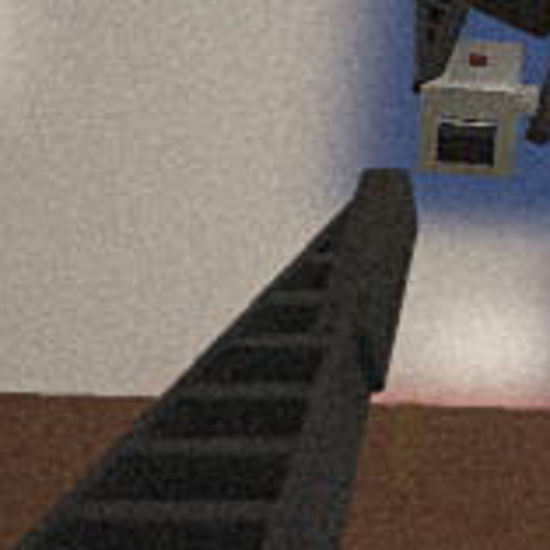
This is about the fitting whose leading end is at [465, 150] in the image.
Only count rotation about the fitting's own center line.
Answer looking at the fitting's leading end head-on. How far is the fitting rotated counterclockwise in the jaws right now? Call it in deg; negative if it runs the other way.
20
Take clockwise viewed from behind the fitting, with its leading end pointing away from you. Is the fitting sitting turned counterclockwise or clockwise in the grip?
Clockwise
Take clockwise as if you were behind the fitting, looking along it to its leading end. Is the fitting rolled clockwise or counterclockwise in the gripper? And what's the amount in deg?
20 deg clockwise
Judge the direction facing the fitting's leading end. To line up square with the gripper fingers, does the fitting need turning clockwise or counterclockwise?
Clockwise
